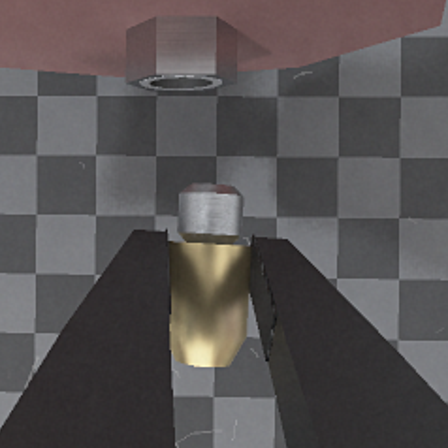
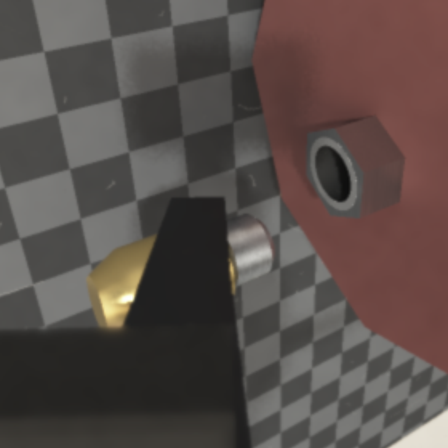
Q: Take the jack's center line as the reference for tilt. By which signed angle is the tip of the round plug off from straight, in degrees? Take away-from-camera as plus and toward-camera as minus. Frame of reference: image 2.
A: +4°
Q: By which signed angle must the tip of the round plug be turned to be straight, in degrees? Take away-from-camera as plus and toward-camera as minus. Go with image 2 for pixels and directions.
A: -4°
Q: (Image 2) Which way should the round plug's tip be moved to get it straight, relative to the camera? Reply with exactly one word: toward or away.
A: toward
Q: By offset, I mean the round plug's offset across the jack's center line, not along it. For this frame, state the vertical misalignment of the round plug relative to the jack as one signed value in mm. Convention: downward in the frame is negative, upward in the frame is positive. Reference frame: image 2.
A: -9.5 mm
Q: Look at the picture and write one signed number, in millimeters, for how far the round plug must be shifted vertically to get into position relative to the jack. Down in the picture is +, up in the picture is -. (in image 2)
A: -9.5 mm
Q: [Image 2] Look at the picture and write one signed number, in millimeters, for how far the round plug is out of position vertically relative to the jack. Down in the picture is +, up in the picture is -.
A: +9.5 mm
